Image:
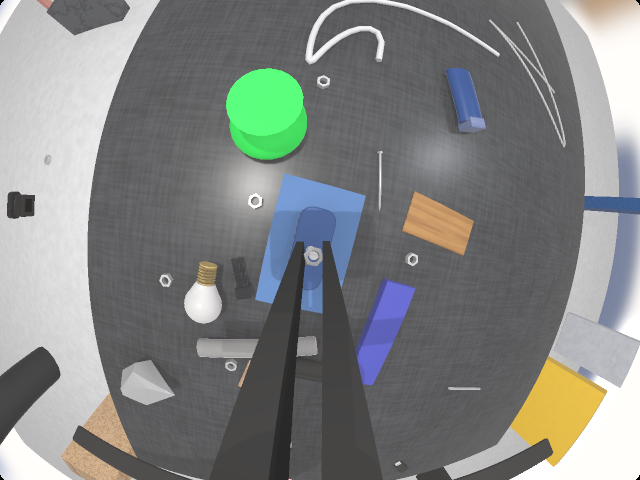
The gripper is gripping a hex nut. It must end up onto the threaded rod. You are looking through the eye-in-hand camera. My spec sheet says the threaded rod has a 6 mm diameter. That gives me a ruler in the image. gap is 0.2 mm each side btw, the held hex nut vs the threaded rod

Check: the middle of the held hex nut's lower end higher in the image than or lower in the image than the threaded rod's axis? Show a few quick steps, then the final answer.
Leading end at x=312, y=256, threaded rod at x=313, y=255
Gap along the axis ≈ 10.8 mm
Pushed straight on, it lands at x=310, y=253
Its miss has a component of 2.0 px up in the image
Scale that way ≈ 1.64 px/mm
Offset = 2.0 / 1.64 = 1.2 mm
Answer: Higher
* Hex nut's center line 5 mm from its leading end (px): x=313, y=256
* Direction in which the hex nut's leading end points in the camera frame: [-0.15, 0.14, 0.98]
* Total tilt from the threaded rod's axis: 15°
